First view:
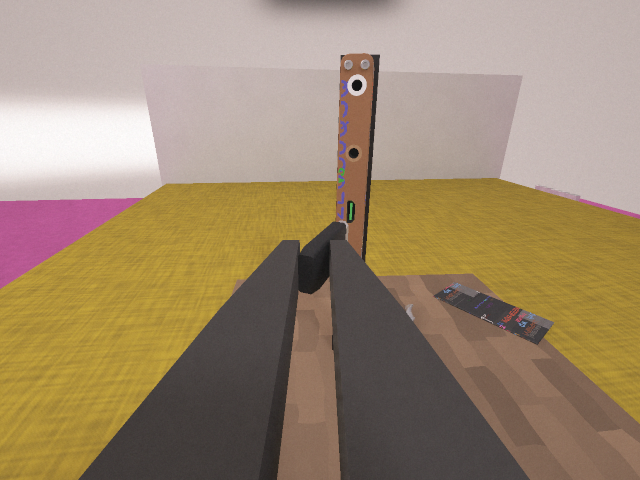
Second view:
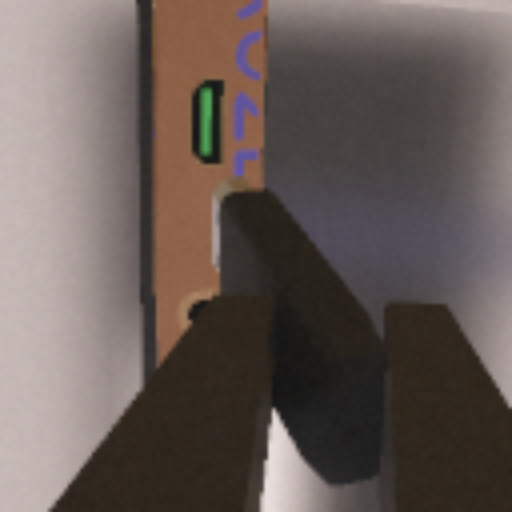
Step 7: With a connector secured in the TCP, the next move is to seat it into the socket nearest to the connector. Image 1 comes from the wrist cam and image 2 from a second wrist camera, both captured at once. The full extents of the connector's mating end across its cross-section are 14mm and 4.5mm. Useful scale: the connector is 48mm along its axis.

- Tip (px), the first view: (344, 233)
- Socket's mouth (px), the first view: (350, 212)
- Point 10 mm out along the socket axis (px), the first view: (349, 216)
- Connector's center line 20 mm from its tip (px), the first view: (330, 247)
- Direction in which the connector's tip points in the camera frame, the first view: [0.37, -0.34, 0.87]
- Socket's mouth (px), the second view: (207, 123)
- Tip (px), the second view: (226, 224)
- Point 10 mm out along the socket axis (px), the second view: (211, 145)
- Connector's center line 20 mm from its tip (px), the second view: (272, 293)
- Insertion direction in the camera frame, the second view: [-0.17, -0.41, 0.89]
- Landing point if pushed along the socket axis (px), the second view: (208, 123)
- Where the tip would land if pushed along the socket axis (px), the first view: (350, 211)

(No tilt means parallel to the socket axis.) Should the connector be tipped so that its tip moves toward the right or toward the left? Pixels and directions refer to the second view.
Its tip should move toward the right.

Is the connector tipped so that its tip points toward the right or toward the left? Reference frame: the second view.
Its tip points toward the left.

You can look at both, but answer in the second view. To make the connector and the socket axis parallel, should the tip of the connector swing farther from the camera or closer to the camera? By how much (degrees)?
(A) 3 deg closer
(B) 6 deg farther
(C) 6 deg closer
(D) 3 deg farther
D

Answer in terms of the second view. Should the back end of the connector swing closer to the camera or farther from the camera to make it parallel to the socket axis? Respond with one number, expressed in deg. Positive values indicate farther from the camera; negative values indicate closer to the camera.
-3

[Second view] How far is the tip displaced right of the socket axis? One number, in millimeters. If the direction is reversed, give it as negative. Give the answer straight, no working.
0

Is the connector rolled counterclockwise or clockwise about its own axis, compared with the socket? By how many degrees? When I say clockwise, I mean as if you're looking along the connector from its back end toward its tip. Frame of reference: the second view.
1 deg counterclockwise
